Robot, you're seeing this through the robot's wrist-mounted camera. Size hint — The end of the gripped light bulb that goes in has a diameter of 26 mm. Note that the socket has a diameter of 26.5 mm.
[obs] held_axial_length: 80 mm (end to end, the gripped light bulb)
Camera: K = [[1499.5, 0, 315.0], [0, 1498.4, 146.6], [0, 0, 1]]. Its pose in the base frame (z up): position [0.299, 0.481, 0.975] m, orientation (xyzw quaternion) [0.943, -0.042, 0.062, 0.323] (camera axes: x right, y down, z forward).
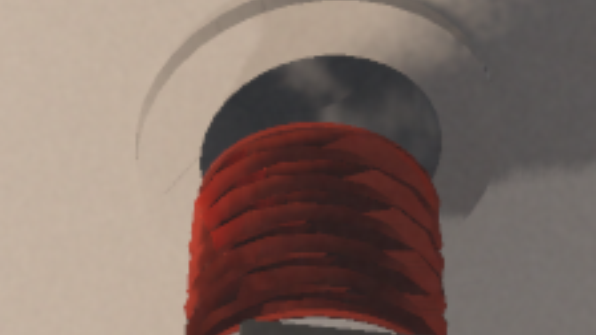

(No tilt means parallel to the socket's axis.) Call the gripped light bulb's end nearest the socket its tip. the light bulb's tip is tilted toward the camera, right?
yes

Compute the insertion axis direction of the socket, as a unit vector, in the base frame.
[0.00, 0.00, -1.00]

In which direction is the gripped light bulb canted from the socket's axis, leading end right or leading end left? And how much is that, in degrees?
9° right

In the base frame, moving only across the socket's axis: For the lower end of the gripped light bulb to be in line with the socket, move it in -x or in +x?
+x

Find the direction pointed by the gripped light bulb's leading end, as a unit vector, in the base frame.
[0.15, 0.11, -0.98]

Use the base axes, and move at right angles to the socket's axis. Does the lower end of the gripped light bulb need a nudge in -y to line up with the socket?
No
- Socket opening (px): (322, 156)
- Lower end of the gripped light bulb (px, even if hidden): (316, 203)
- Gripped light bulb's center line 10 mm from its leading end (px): (316, 276)
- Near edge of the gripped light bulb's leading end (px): (295, 123)
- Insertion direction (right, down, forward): [-0.14, -0.60, 0.78]
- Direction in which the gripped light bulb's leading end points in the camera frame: [0.00, -0.70, 0.72]
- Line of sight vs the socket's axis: 39°
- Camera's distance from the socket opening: 16.2 cm
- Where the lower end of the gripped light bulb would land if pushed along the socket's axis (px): (307, 164)
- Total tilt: 11°
